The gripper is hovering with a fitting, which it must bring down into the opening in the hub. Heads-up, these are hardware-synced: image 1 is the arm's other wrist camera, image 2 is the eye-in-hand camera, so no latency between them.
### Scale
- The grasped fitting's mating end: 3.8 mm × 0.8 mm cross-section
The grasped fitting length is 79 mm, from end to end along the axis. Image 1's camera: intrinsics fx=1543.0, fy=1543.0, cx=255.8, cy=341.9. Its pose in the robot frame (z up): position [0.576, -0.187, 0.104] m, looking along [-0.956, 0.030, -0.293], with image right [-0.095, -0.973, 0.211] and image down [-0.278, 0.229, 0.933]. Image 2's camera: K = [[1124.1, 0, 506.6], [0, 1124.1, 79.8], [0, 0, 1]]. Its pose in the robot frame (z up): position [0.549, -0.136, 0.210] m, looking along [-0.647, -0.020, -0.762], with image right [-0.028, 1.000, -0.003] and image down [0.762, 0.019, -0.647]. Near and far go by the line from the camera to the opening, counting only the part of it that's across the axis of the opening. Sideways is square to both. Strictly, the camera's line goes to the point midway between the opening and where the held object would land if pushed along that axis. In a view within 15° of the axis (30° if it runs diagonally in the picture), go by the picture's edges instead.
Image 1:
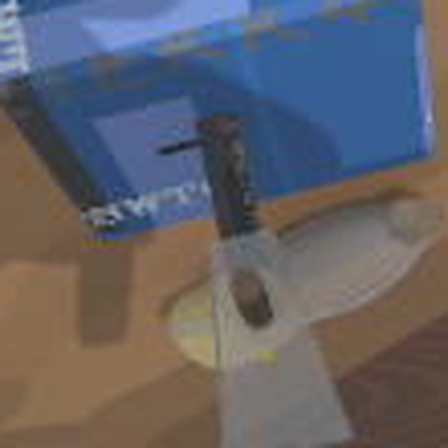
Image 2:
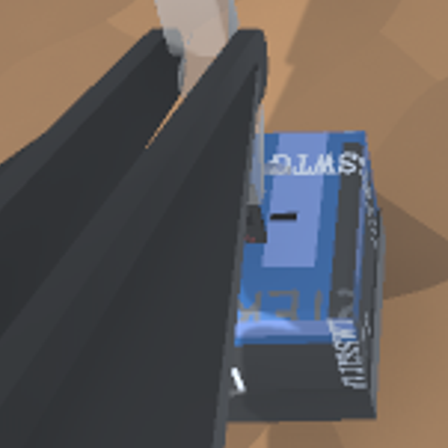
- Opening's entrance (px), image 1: (181, 147)
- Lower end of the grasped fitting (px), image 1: (214, 116)
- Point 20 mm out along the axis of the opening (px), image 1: (223, 339)
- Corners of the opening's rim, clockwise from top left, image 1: (158, 150), (201, 138), (204, 144), (161, 155)
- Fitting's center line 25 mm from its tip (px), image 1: (271, 372)
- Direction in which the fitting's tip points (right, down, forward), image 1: [-0.21, -0.95, 0.22]
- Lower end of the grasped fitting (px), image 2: (256, 241)
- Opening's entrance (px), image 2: (283, 217)
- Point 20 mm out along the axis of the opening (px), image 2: (264, 149)
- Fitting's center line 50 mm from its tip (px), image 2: (202, 30)
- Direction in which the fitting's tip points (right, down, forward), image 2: [0.00, 0.71, 0.71]
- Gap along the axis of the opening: 0.2 mm
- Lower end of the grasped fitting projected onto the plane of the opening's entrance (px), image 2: (256, 241)
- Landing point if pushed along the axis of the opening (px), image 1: (213, 114)
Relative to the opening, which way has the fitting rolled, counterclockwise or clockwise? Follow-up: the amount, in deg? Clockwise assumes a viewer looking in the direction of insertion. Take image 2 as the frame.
Can't tell exactly from this view: probably between 24° clockwise and 16° counterclockwise. A closer look or another angle would help.
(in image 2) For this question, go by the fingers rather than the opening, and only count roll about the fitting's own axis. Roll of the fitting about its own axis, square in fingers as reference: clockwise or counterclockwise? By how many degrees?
Unclear from this view: probably between 34° clockwise and 5° counterclockwise. A closer look or another angle would help.
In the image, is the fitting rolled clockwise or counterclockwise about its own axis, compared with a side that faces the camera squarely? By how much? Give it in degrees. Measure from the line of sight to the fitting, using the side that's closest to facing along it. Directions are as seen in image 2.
Unclear from this view: probably between 46° clockwise and 6° clockwise. A closer look or another angle would help.
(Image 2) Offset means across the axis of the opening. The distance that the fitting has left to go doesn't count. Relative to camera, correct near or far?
Far
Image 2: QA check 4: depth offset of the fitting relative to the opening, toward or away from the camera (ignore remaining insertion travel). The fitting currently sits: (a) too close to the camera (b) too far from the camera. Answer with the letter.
a
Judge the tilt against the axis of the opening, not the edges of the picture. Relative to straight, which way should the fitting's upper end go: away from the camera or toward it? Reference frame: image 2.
Its upper end should go toward the camera.
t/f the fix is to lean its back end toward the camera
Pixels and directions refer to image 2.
true
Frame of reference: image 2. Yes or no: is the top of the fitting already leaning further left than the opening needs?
no
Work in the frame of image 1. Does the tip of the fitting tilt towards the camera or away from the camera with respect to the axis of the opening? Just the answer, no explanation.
Towards
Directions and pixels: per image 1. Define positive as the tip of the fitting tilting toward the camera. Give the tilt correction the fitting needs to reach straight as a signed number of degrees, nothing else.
-5
